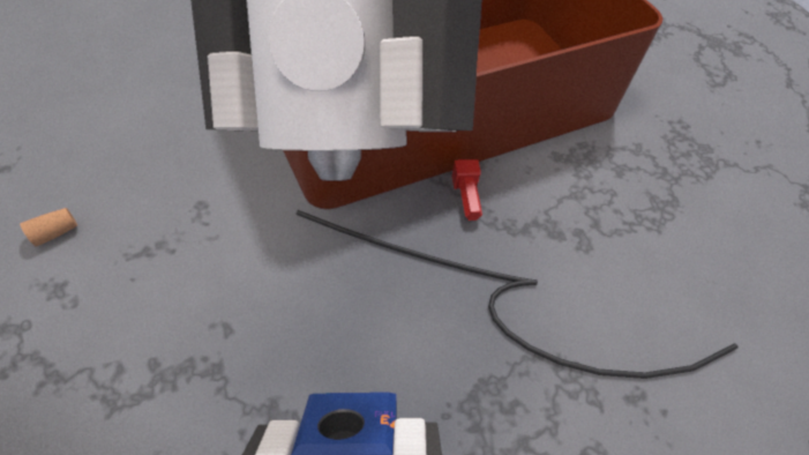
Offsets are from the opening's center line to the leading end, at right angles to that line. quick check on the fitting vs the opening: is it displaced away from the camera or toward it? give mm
away from the camera, 2 mm
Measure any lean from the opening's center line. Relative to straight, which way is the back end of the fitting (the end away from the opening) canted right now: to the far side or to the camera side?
Far side
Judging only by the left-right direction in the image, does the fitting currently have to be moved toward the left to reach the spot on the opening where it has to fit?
Yes
